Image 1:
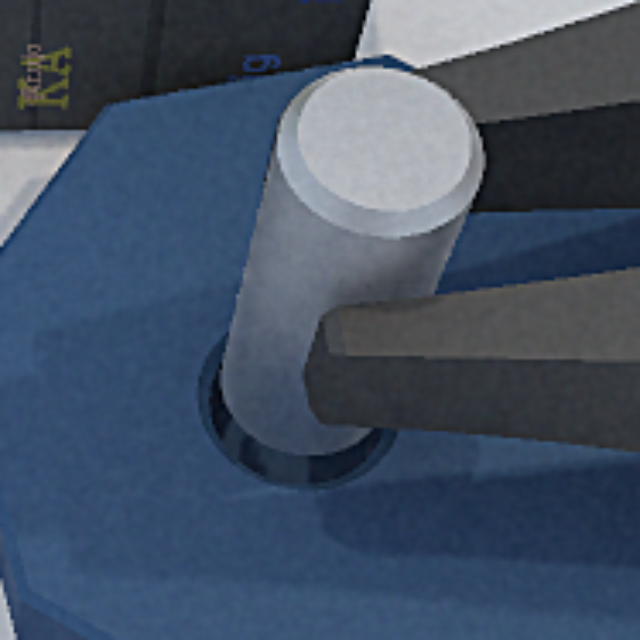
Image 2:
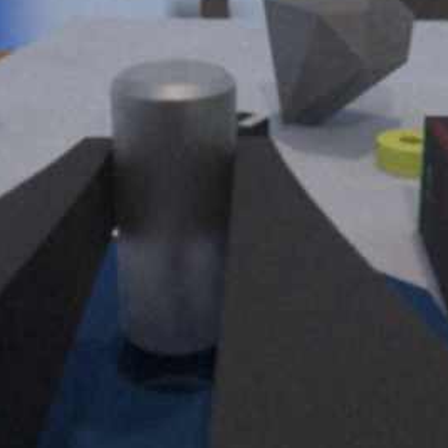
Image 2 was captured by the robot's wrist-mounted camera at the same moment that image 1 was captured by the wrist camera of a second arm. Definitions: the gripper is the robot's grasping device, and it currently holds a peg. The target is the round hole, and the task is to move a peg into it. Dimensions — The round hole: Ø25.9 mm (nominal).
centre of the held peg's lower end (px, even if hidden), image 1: [301, 389]
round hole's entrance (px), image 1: [299, 398]
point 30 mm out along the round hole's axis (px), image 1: [340, 276]
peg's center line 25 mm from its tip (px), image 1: [335, 286]
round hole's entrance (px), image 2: [183, 341]
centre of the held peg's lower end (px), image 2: [179, 323]
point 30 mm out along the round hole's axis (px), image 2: [179, 206]
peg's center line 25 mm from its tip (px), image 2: [177, 211]
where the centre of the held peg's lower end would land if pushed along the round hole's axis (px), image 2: [180, 339]
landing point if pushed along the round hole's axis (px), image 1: [296, 403]
